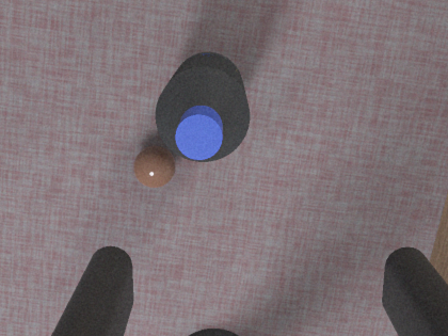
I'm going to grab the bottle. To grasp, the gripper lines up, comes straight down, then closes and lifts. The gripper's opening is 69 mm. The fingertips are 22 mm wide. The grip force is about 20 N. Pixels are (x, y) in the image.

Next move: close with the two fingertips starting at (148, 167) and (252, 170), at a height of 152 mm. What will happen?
The fingers miss it, and close on air.
